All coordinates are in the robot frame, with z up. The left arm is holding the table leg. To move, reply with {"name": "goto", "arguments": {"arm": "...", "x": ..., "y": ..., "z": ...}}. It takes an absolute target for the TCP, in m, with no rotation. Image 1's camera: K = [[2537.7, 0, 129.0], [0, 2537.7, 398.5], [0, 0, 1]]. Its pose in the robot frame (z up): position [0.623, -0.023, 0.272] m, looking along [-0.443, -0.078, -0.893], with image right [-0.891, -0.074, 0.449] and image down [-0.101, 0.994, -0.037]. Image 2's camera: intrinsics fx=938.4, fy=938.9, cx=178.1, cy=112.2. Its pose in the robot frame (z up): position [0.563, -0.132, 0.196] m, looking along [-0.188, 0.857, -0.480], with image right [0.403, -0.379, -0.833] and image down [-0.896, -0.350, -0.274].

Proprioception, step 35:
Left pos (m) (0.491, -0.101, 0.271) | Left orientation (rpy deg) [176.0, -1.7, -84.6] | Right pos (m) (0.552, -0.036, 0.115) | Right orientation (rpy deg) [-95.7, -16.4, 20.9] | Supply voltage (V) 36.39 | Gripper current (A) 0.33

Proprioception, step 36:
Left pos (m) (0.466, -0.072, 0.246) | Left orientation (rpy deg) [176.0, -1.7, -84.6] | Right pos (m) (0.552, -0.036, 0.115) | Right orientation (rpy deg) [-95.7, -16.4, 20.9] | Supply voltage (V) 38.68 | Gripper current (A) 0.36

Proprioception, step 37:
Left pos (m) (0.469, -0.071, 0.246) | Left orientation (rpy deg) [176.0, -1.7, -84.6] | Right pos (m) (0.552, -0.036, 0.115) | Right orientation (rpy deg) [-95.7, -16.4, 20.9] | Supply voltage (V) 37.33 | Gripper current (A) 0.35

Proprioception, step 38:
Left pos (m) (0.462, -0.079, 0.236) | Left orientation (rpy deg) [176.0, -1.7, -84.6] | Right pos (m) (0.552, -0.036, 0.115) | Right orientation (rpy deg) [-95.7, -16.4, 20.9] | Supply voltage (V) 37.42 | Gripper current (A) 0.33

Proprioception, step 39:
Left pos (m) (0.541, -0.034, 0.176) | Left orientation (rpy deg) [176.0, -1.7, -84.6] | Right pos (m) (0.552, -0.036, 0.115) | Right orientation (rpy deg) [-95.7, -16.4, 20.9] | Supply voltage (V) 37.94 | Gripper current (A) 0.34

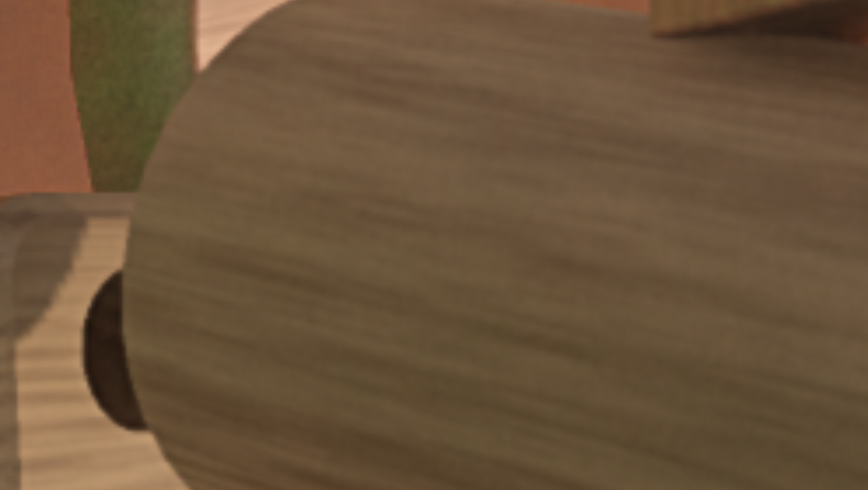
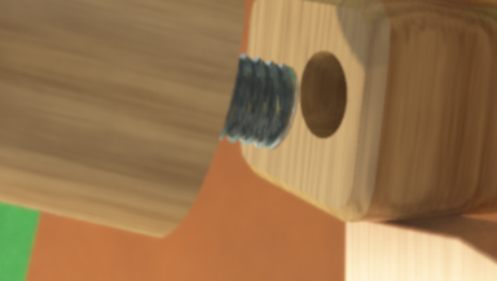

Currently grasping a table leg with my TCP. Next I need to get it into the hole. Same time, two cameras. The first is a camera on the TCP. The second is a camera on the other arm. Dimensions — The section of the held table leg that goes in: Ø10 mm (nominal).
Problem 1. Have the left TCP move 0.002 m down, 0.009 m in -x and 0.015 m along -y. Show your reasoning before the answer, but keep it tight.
Now at (0.541, -0.034, 0.176)
Move by (-0.009, -0.015, -0.002)
x: 0.541 - 0.009 = 0.532
y: -0.034 - 0.015 = -0.049
z: 0.176 - 0.002 = 0.174
So: {"name": "goto", "arguments": {"arm": "left", "x": 0.532, "y": -0.049, "z": 0.174}}
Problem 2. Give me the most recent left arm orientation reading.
[176.0, -1.7, -84.6]
